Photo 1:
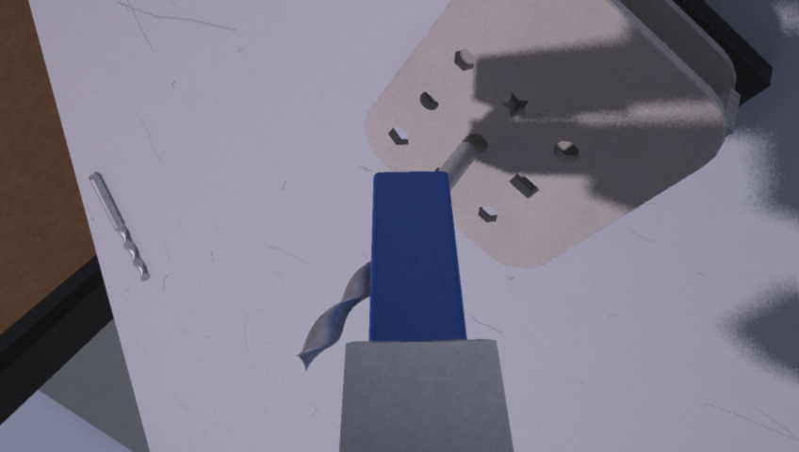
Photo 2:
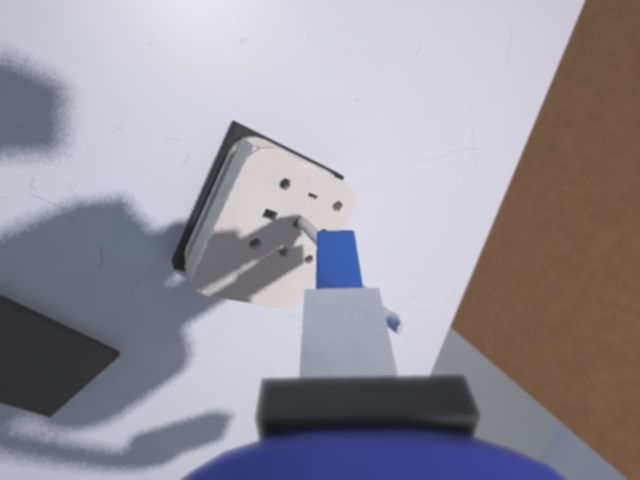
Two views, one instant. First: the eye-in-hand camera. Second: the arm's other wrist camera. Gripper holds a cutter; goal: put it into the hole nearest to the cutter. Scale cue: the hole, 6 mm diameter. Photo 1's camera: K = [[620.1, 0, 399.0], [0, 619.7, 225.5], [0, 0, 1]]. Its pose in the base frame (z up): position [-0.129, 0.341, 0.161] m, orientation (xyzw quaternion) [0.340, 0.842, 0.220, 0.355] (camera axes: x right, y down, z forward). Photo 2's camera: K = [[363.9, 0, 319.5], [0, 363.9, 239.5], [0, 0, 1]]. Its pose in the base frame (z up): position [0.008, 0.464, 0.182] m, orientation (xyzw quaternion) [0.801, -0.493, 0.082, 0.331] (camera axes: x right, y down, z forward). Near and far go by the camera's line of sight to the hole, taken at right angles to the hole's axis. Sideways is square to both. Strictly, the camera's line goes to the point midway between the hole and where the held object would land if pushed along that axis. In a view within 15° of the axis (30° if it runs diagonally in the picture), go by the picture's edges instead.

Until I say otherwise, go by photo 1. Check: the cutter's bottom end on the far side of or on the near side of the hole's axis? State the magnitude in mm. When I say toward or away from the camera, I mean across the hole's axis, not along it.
2.4 mm to the far side
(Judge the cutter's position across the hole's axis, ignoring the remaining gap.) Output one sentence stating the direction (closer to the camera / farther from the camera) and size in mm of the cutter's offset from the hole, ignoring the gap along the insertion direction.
The cutter is 2.4 mm farther from the camera.
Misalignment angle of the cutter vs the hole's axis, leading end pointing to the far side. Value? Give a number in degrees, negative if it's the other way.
3.3
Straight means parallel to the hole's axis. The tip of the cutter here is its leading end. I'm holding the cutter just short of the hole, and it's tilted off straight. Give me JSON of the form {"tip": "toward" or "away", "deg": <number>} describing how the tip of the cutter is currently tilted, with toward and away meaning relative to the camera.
{"tip": "away", "deg": 3.3}
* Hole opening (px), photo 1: (477, 143)
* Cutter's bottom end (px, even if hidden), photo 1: (467, 150)
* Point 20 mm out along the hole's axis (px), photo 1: (446, 187)
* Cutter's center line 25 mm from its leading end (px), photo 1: (428, 201)
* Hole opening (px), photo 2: (297, 224)
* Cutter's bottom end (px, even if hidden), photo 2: (302, 221)
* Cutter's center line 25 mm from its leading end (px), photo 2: (325, 247)
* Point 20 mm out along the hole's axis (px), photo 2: (315, 242)
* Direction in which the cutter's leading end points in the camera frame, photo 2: [-0.46, -0.50, 0.73]
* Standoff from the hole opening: 1.5 mm
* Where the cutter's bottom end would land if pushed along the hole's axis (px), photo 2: (301, 220)
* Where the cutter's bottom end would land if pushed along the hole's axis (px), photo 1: (470, 147)
